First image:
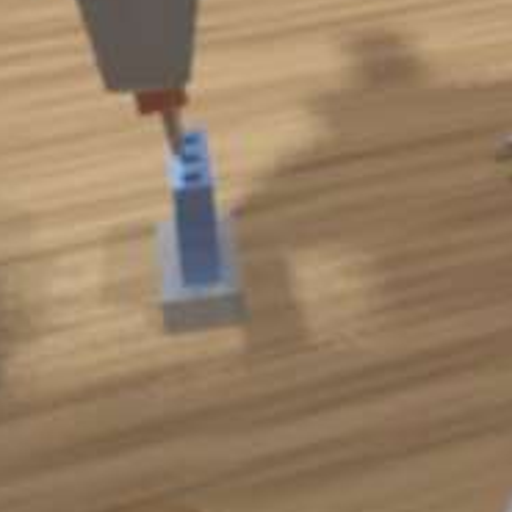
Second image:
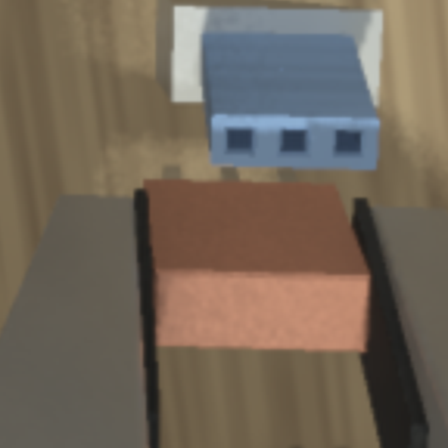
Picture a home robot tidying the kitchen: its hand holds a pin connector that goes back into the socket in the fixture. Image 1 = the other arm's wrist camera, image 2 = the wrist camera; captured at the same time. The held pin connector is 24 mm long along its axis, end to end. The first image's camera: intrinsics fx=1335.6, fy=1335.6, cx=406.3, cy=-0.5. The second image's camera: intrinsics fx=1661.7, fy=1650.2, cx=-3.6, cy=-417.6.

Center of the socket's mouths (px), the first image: [189, 157]
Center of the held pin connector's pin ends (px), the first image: [177, 134]
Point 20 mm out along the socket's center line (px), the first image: [177, 24]
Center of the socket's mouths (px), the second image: [294, 142]
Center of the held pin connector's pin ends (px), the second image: [228, 174]
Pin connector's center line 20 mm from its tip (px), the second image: [255, 288]
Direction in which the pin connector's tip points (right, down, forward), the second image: [0.03, -0.09, 1.00]
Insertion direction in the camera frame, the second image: [0.05, -0.24, 0.97]
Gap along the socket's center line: 7.5 mm
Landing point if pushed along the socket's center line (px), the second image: [221, 127]
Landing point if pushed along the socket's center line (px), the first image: [182, 184]

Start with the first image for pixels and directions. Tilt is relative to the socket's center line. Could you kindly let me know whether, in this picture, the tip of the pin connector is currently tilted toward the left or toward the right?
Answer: The tip is tilted toward the right.

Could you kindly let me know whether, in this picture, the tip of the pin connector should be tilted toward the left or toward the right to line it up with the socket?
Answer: The tip should be tilted toward the left.

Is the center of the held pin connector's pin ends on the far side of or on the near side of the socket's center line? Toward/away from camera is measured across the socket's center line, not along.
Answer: Near side

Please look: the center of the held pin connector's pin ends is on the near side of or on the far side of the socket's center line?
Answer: Near side

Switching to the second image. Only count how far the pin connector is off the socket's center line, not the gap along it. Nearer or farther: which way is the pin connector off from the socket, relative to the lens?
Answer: Nearer
